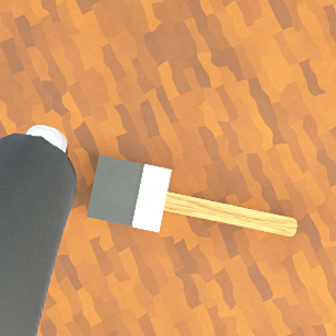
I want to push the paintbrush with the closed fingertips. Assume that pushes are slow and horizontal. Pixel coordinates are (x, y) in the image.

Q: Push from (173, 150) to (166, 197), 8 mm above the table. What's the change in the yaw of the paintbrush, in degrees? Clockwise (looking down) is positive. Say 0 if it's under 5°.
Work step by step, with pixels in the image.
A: In the image, it goes mostly down.
The center of mass is at (166, 200).
The push's line passes through the center of mass.
Pushing down, through the center of mass, slides it with almost no turn.
Answer: 0
